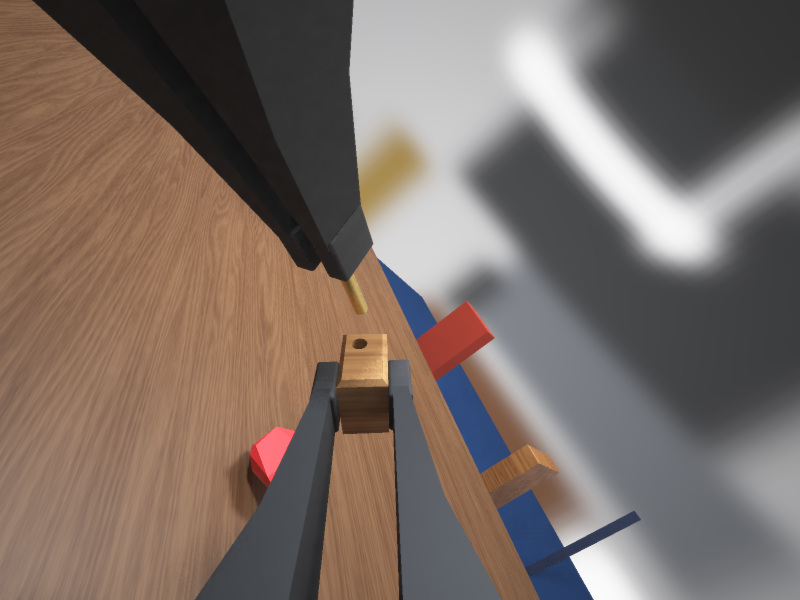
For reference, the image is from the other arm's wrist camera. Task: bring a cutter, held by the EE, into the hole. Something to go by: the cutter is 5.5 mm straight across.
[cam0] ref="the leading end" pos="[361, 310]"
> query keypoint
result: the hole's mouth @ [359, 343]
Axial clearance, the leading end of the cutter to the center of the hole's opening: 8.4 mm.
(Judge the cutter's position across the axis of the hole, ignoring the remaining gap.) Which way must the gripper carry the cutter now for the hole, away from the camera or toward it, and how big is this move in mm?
Toward the camera, 10.4 mm.

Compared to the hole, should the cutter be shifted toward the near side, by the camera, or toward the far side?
Toward the near side, 10.4 mm.

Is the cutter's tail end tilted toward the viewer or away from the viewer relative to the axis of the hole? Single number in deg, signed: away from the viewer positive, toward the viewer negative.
-4

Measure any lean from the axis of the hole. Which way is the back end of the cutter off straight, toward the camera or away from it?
Toward the camera, by 4°.

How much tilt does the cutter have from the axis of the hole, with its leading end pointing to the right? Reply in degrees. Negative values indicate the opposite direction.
15

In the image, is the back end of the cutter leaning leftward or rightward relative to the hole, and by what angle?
Leftward, 15°
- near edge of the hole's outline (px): [359, 349]
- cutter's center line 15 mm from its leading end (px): [349, 282]
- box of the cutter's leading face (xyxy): [356, 307, 366, 314]
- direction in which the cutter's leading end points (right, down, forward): [0.24, 0.73, 0.64]
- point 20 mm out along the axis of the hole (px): [356, 302]
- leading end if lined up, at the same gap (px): [358, 327]
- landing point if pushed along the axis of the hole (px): [362, 326]
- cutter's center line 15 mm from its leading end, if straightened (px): [359, 279]
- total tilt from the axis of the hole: 16°
